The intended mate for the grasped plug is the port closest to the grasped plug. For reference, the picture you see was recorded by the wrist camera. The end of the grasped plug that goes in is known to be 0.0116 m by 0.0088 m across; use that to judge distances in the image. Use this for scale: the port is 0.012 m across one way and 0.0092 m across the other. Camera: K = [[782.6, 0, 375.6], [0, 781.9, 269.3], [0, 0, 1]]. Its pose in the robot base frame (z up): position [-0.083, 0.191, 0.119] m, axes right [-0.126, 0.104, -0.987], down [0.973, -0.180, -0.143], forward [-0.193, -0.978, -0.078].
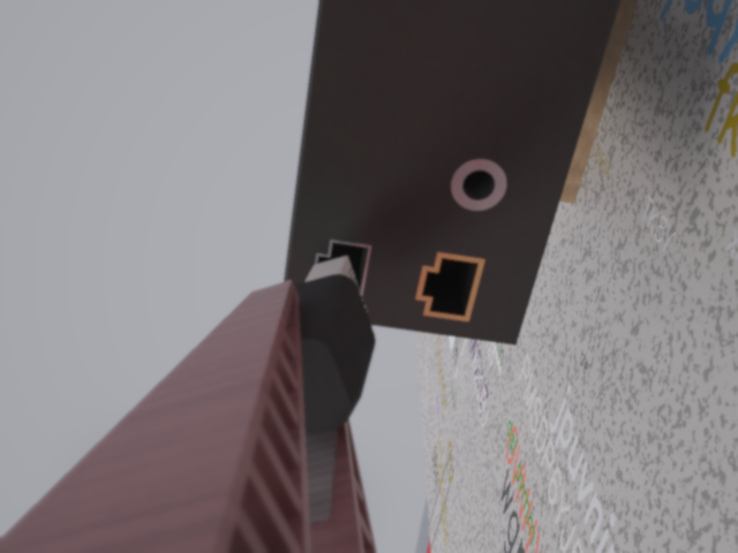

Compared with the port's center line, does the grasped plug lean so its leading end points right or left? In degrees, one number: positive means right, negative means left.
7

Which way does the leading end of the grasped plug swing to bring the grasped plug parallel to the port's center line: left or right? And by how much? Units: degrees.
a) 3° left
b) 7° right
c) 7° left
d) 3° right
c

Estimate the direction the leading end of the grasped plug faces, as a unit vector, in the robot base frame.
[-0.53, -0.84, -0.14]

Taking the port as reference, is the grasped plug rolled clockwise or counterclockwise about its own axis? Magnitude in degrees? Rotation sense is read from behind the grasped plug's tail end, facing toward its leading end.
Counterclockwise, 28°

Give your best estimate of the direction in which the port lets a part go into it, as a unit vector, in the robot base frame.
[-0.64, -0.77, 0.00]

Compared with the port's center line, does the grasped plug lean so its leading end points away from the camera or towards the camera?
Away

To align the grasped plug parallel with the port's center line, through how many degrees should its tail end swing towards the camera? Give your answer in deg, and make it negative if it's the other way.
-8

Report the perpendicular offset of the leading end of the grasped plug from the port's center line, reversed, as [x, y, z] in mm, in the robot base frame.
[-0.5, 0.4, -0.6]

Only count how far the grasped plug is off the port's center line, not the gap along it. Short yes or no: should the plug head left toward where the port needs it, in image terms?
No

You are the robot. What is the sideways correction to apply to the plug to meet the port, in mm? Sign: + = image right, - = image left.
+1 mm

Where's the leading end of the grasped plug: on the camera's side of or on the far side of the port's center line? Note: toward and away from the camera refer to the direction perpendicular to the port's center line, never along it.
Far side

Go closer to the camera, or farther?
Closer.

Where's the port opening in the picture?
x=346, y=272

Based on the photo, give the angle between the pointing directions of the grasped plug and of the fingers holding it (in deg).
11°

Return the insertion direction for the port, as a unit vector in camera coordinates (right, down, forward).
[0.00, -0.48, 0.88]

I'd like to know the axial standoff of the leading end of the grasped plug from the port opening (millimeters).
5 mm

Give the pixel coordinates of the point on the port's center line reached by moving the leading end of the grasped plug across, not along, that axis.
x=345, y=285

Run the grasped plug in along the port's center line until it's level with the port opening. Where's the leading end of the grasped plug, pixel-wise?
x=342, y=274

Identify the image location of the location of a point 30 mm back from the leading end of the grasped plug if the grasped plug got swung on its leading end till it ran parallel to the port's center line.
x=333, y=385

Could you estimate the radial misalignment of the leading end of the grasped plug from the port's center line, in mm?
1 mm
